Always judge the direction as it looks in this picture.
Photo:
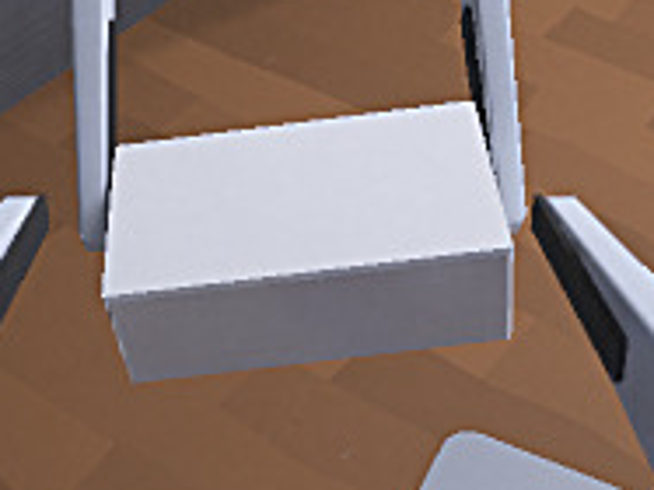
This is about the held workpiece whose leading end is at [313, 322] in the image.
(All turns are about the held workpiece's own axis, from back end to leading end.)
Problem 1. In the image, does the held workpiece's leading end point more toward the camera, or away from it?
toward
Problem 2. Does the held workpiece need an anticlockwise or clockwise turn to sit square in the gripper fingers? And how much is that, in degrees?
6° clockwise
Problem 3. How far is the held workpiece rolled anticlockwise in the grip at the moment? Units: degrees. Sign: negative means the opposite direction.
6
